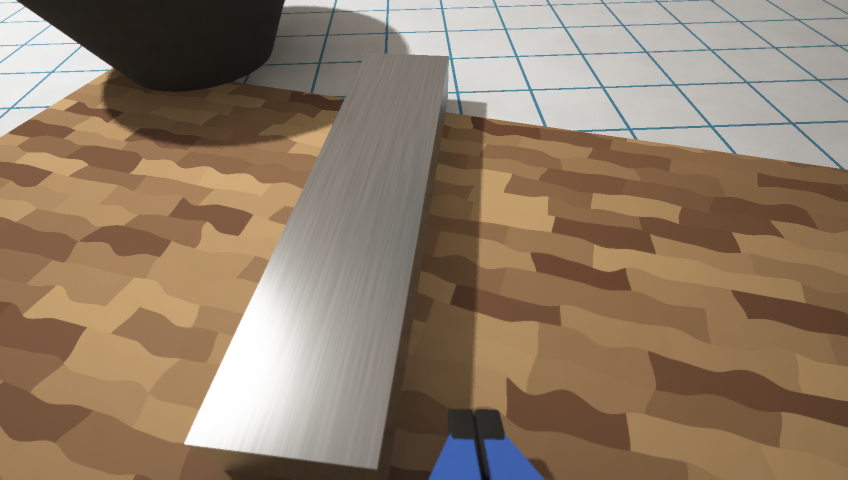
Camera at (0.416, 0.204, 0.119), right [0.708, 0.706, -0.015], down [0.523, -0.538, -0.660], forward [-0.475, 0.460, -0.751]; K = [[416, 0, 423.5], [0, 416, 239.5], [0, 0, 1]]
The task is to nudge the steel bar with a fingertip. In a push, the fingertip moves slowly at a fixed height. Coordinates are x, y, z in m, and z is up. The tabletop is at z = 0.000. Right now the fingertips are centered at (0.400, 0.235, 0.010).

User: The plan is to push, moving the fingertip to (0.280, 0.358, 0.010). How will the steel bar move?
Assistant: It slides along with almost no turn.

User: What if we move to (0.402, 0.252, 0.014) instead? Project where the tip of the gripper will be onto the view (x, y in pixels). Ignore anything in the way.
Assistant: (520, 380)

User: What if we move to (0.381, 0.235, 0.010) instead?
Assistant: (418, 376)
